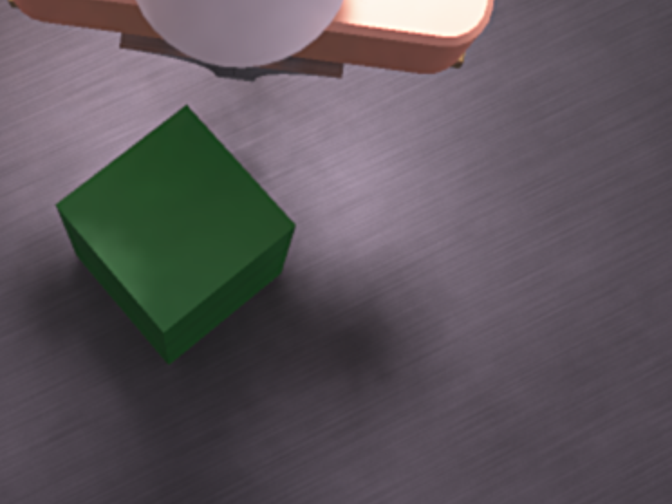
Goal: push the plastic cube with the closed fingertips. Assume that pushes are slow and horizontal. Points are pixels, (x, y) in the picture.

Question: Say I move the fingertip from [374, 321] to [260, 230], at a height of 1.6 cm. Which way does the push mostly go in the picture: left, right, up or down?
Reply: left

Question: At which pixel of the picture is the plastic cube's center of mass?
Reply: [177, 241]

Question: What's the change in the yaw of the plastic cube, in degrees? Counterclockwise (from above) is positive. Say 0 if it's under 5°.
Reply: 25
